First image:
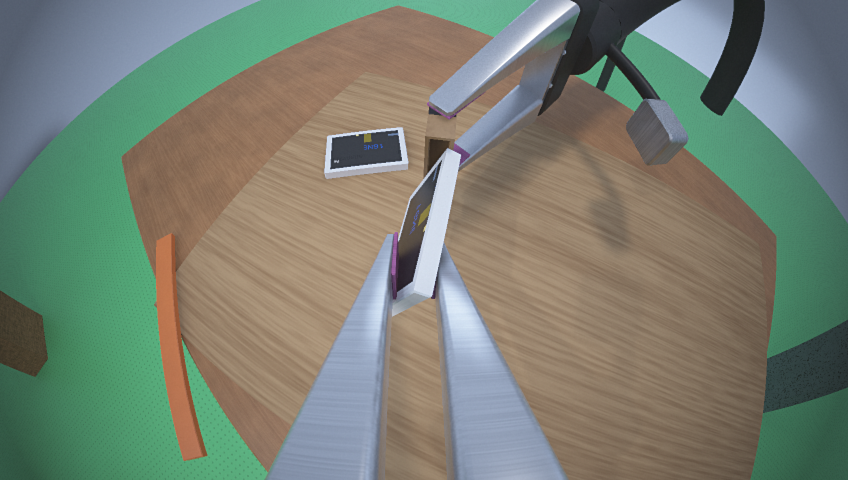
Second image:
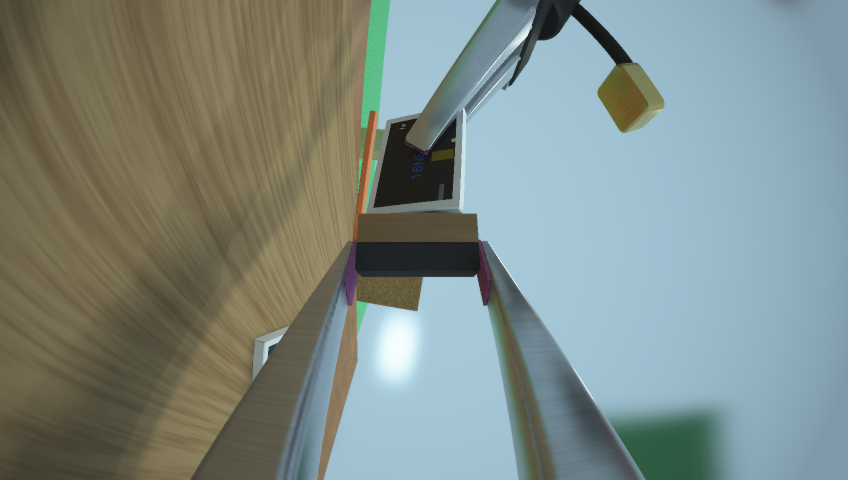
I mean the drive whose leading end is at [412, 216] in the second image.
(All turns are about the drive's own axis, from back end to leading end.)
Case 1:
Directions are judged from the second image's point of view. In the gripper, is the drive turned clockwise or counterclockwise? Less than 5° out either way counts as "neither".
Counterclockwise

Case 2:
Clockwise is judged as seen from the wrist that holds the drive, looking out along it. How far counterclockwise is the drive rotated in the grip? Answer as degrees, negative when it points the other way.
-22

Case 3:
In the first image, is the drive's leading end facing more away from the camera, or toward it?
Away

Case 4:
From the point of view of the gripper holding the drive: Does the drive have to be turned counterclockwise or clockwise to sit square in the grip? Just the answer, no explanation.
Counterclockwise

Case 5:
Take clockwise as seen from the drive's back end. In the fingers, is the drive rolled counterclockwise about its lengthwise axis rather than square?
No
